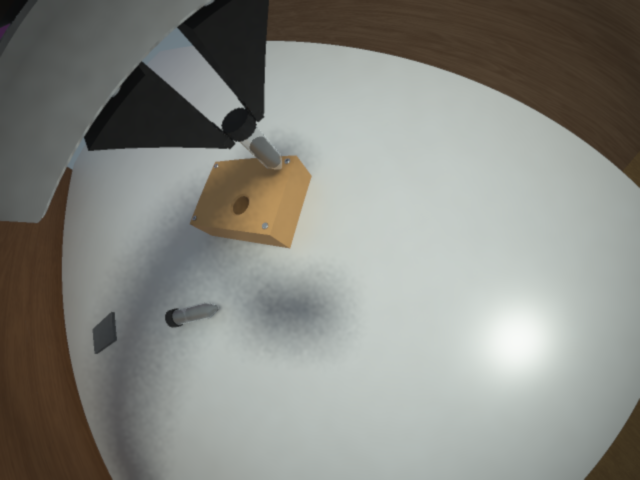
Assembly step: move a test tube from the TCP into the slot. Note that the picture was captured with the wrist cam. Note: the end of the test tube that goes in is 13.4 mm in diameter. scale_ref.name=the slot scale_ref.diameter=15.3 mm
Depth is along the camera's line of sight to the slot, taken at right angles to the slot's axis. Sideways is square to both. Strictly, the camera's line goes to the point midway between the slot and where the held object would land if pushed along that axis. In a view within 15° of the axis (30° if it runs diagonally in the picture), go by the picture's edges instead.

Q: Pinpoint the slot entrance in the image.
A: (239, 204)
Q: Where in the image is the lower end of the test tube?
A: (279, 167)
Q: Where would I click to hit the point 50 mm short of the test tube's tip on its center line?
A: (244, 130)
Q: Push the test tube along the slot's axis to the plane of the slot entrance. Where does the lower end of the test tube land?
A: (281, 169)
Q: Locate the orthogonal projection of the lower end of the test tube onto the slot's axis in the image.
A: (238, 203)
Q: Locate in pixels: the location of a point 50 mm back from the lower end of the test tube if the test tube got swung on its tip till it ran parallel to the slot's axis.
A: (239, 122)
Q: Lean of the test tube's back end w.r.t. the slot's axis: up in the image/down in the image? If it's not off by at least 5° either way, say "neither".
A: neither
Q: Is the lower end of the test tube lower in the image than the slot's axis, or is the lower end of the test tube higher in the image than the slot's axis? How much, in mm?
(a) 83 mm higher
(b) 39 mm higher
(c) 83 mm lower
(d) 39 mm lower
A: b
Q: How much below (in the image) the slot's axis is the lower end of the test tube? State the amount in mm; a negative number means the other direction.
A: -39
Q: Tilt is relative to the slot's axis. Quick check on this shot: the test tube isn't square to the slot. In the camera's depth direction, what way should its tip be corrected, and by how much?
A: Toward the camera, 11°
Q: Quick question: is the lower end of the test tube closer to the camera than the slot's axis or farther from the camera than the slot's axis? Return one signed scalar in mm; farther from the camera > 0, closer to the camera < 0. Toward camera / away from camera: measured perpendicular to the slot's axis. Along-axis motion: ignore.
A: -8
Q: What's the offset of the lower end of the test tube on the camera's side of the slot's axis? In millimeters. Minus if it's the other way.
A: 8
